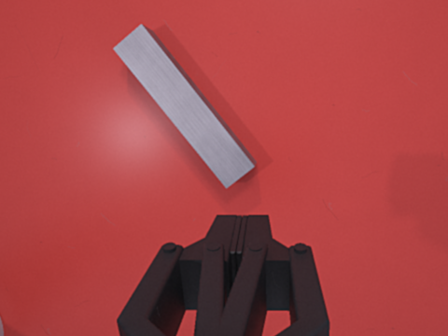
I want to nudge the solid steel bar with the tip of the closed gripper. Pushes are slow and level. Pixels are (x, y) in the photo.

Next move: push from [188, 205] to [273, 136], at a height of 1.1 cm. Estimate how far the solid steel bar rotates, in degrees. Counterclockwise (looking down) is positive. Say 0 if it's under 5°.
41
